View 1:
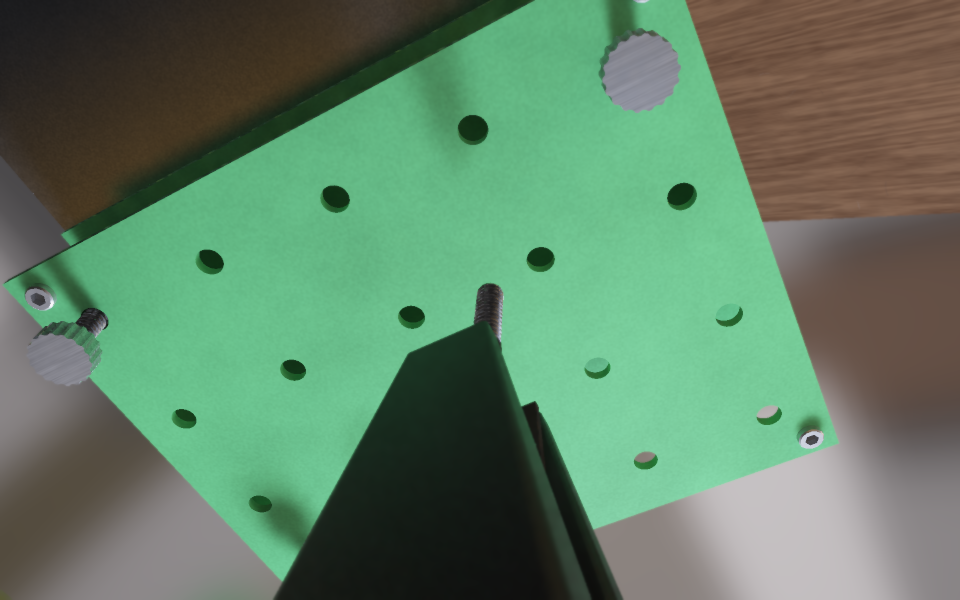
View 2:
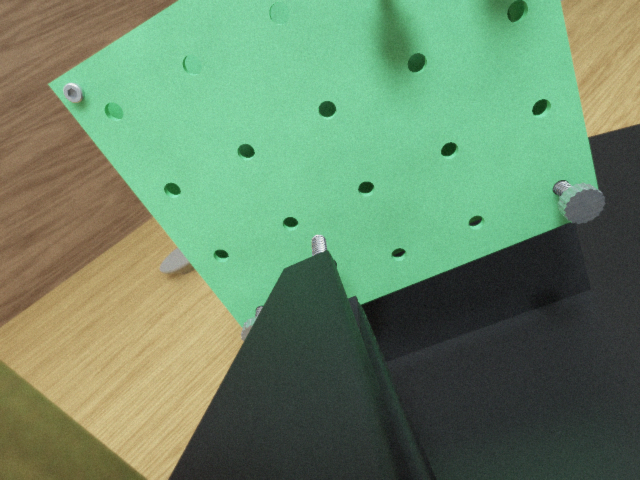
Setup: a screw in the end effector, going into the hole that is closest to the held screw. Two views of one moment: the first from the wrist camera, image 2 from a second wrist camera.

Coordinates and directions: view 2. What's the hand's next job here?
Swing the screw's back end 3 degrees to the left and 2 degrees further from the camera, pivoting on its tip. Move the screw 10.0 mm to the left and 1.5 mm further from the camera. Then guide it straight in.
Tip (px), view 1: (490, 293)
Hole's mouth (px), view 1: (540, 259)
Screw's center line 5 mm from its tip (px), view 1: (489, 308)
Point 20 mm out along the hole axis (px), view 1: (548, 311)
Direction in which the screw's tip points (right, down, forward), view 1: [0.06, -0.52, 0.85]
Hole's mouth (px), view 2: (290, 223)
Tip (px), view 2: (318, 240)
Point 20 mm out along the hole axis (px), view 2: (286, 253)
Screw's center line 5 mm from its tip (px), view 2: (319, 248)
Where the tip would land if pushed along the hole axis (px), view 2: (319, 222)
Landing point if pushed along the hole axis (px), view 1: (489, 261)
